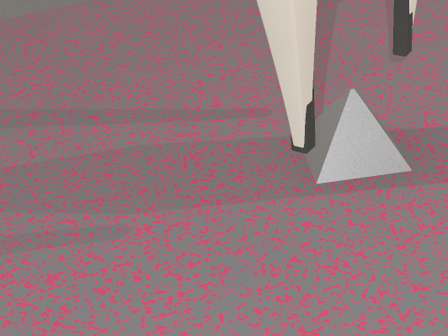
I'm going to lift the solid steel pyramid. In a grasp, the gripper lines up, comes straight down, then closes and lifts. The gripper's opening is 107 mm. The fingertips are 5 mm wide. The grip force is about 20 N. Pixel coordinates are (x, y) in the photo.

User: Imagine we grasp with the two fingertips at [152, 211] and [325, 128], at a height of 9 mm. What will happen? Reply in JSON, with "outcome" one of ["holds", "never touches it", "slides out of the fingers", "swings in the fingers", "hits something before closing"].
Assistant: {"outcome": "hits something before closing"}
